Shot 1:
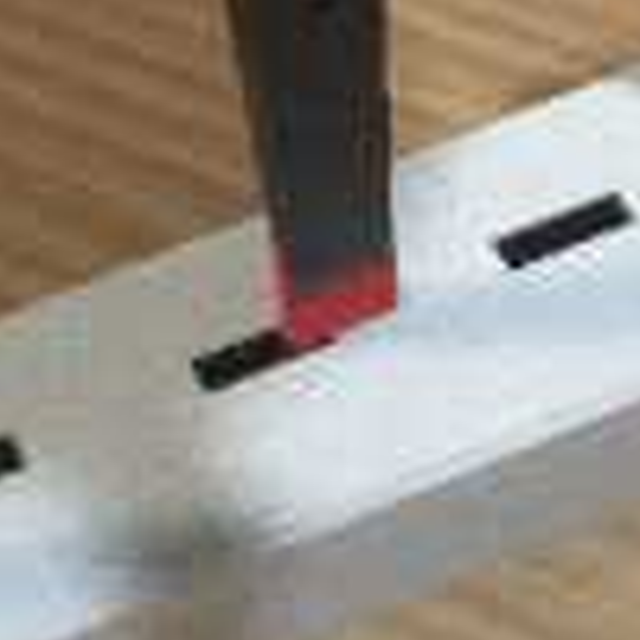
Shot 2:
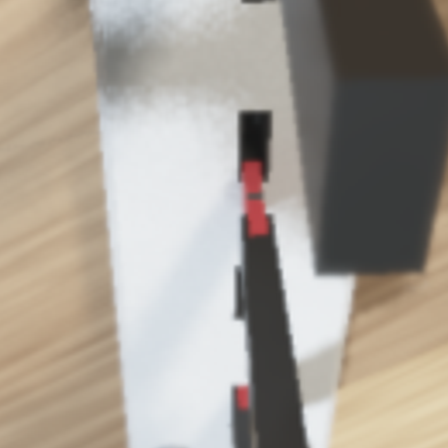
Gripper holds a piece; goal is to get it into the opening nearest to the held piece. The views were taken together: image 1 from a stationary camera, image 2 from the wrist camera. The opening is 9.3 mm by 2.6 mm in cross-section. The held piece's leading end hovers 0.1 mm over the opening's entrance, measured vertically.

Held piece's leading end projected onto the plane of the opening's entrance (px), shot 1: [341, 323]
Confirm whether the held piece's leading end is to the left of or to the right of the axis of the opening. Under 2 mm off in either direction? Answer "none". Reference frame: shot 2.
none
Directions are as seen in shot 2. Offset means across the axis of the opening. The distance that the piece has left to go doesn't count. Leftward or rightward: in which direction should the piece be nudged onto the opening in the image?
Rightward
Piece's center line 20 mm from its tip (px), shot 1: [320, 130]
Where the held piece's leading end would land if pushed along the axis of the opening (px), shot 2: [250, 188]
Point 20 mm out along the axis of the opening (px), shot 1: [238, 161]
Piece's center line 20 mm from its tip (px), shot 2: [266, 337]
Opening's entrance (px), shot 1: [263, 351]
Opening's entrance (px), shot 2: [254, 147]
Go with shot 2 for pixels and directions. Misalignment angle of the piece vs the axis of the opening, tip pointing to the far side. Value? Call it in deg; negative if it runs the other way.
0
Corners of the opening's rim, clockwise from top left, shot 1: [195, 363], [315, 315], [330, 339], [210, 388]
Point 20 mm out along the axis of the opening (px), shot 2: [271, 296]
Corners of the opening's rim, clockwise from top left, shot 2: [242, 114], [268, 113], [265, 179], [241, 179]
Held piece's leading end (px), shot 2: [250, 189]
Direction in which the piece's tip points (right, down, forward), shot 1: [0.02, 0.64, 0.77]
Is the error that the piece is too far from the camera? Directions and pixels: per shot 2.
Yes
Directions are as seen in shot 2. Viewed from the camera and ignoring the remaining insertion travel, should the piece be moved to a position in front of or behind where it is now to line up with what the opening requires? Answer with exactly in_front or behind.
in_front
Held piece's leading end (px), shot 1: [341, 321]
